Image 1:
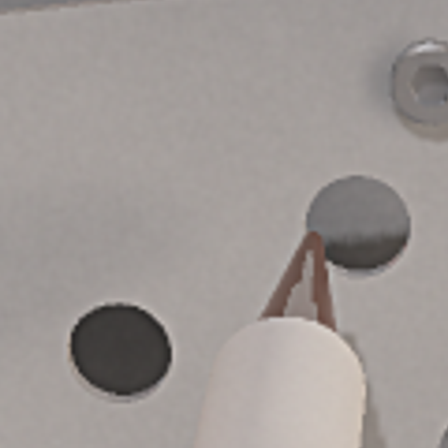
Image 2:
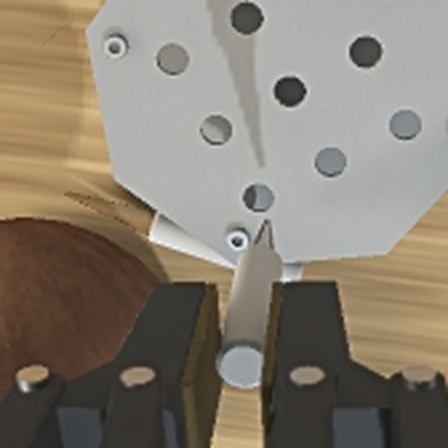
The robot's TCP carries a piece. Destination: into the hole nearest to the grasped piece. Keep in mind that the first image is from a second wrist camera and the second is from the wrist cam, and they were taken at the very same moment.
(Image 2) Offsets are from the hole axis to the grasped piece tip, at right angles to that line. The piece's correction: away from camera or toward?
Toward the camera.

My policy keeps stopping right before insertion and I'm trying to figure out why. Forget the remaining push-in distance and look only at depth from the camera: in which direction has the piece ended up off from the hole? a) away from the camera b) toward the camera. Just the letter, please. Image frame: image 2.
a

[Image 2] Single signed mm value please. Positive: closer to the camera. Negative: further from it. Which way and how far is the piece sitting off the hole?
-1

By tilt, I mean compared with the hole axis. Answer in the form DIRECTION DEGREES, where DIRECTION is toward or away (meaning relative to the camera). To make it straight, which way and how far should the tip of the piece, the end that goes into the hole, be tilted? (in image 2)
toward 4.7

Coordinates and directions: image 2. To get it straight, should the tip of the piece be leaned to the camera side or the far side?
Lean it 4.7° to the camera side.

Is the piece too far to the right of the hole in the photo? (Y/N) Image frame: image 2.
Y

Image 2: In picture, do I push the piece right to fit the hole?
No

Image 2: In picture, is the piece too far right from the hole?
Yes
